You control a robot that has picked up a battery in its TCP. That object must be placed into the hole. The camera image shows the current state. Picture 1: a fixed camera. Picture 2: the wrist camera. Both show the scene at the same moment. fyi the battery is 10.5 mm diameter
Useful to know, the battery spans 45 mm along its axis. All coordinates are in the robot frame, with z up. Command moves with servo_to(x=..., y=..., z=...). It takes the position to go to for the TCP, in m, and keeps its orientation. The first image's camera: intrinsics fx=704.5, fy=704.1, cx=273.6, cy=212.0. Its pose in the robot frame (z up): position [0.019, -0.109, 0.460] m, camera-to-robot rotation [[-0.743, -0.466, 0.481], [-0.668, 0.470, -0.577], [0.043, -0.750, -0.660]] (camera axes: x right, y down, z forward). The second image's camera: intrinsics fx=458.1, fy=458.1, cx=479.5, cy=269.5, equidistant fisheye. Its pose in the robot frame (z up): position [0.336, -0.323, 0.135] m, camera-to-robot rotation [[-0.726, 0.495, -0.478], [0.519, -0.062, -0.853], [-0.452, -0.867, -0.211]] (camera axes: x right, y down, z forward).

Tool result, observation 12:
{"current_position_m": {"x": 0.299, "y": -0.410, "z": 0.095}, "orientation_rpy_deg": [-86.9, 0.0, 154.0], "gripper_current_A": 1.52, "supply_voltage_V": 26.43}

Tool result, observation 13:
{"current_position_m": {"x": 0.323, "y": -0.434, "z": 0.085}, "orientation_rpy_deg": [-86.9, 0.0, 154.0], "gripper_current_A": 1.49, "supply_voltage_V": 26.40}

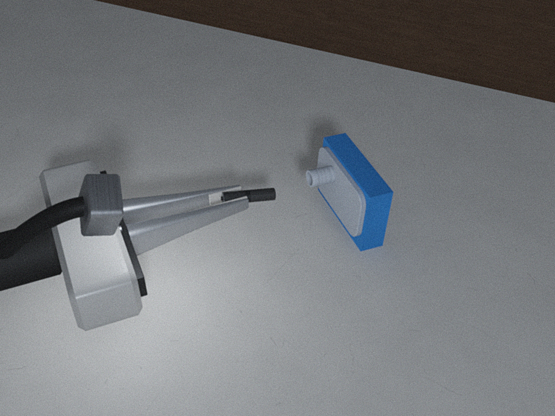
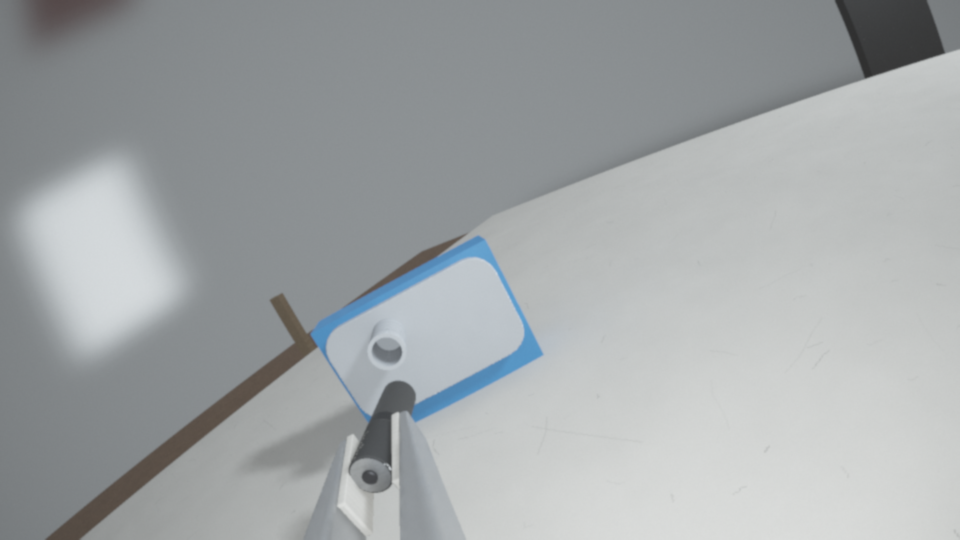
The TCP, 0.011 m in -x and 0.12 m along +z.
servo_to(x=0.312, y=-0.434, z=0.205)
